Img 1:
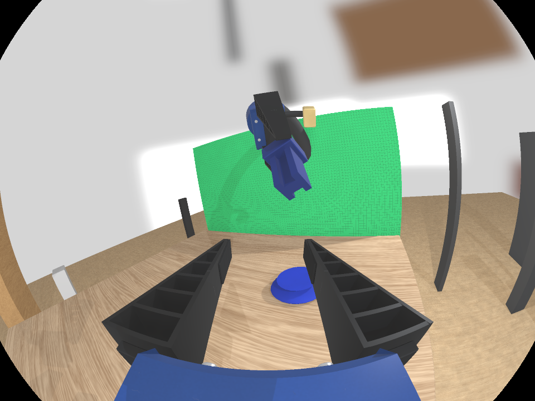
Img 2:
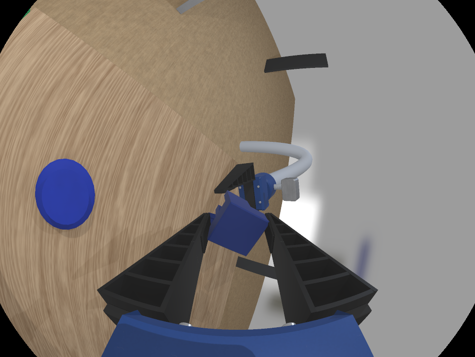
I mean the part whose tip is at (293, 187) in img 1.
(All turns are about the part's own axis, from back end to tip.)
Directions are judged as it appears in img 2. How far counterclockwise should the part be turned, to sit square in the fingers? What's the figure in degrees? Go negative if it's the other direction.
31

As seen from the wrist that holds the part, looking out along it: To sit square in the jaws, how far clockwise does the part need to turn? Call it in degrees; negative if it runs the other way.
-31

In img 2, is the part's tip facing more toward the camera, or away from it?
Away
